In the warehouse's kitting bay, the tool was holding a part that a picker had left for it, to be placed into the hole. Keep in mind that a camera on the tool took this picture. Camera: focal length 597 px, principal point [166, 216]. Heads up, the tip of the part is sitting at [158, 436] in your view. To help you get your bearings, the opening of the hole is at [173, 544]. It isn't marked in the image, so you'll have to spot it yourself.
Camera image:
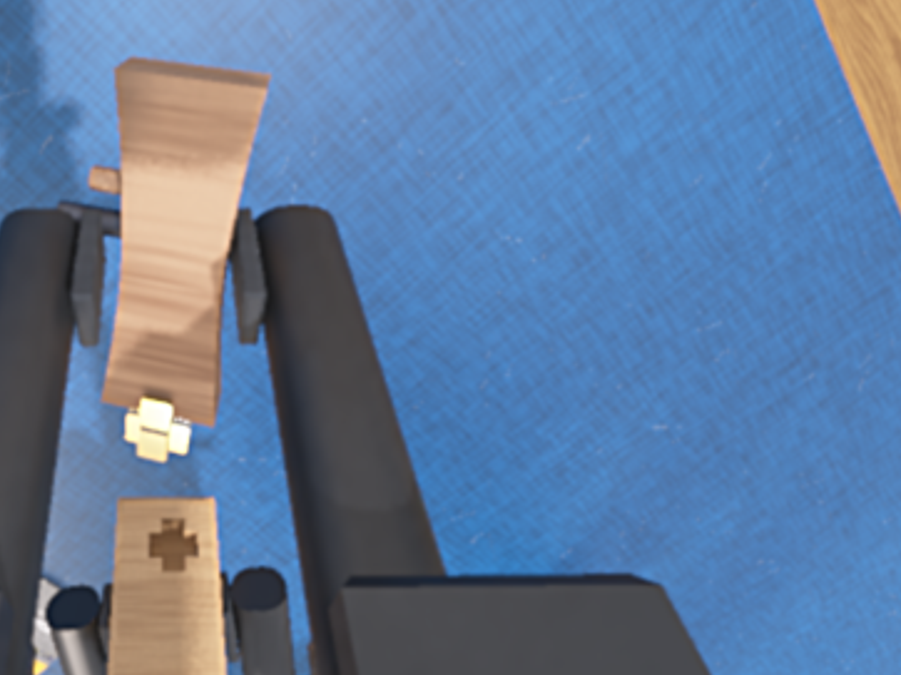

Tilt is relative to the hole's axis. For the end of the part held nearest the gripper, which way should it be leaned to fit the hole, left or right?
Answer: left
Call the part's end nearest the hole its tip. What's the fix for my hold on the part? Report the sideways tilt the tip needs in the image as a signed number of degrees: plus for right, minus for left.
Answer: 5°
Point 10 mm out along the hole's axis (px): [173, 522]
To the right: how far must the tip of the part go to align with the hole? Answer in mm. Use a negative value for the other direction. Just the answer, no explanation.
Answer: 2
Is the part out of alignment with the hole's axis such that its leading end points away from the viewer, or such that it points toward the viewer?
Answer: Toward
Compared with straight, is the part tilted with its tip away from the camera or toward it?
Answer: It's tilted with its tip toward the camera.
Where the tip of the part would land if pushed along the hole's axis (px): [162, 540]
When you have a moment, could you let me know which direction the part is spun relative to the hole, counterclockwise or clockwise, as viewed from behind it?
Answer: Clockwise
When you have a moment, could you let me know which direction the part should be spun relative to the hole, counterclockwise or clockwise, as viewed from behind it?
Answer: Counterclockwise
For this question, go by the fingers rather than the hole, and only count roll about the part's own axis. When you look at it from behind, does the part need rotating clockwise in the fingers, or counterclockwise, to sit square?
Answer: counterclockwise
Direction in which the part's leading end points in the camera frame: [-0.08, 0.89, 0.45]
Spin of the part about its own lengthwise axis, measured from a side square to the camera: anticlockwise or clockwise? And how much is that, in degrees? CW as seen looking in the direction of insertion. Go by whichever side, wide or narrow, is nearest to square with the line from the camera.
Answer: Clockwise, 9°
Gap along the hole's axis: 40 mm
